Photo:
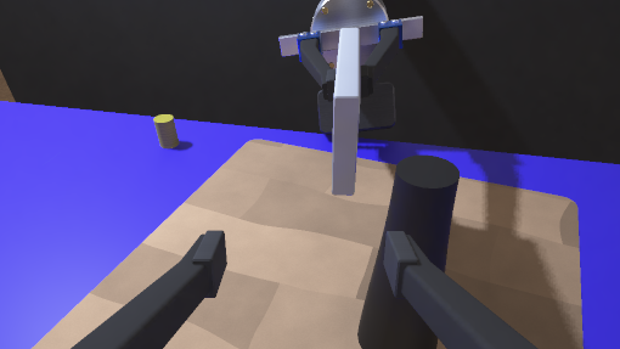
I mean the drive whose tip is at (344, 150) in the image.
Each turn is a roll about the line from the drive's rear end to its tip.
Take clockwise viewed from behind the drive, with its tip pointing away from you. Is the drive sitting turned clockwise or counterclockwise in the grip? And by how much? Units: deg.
8° counterclockwise

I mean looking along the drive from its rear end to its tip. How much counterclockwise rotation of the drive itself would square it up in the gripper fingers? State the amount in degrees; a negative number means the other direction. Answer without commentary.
-8

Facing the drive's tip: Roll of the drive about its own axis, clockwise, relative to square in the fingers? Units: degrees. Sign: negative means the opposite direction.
8
